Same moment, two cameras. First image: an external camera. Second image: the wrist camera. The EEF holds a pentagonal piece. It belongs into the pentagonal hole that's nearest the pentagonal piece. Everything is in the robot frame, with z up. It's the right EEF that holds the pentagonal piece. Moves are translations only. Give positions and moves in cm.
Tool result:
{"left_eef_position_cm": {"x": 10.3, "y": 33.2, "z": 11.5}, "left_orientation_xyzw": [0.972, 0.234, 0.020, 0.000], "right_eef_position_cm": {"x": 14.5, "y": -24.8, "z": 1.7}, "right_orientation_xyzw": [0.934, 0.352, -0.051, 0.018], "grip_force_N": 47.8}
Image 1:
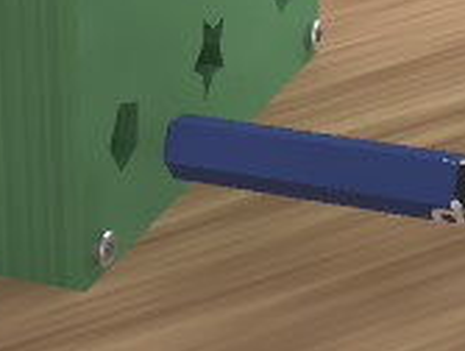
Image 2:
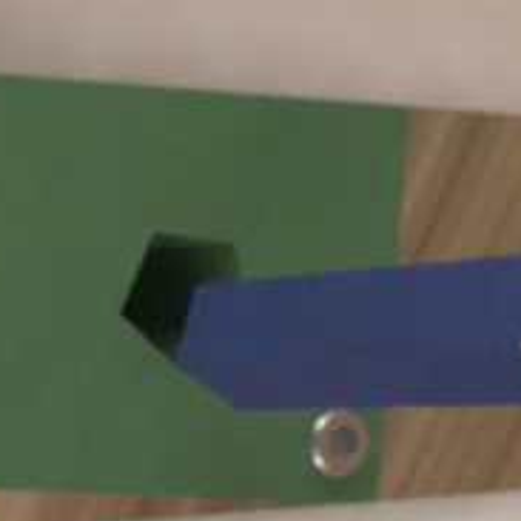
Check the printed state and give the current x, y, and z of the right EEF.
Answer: {"x": 14.5, "y": -24.8, "z": 1.7}
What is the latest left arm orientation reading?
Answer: [0.972, 0.234, 0.020, 0.000]
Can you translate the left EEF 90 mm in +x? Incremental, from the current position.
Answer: {"x": 9.0, "y": 0.0, "z": 0.0}
